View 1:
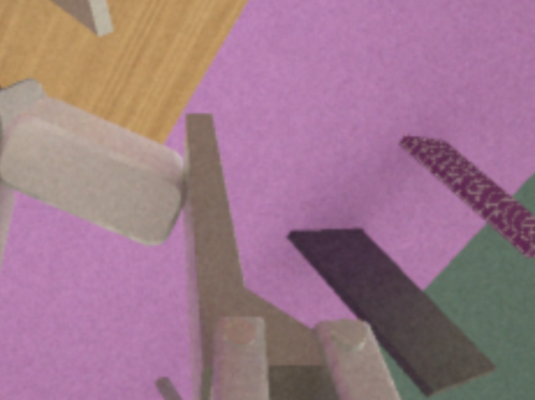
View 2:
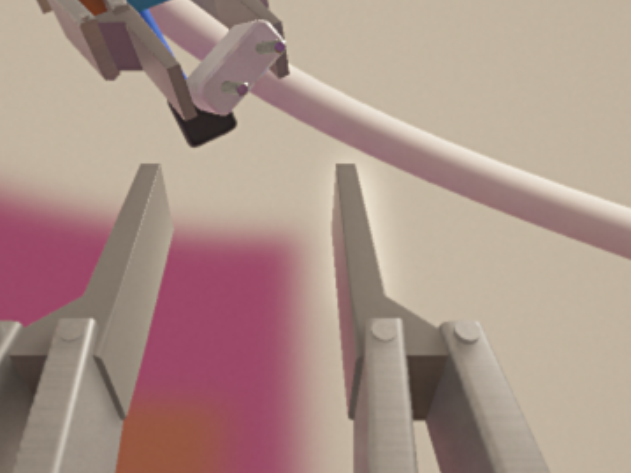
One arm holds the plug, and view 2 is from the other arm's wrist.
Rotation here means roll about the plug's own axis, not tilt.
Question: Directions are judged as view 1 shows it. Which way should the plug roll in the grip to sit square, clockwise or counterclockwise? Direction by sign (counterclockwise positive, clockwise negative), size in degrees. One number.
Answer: 24

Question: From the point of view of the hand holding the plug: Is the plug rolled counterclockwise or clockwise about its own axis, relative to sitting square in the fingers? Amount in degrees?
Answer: 24° clockwise

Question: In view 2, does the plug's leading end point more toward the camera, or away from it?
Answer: toward
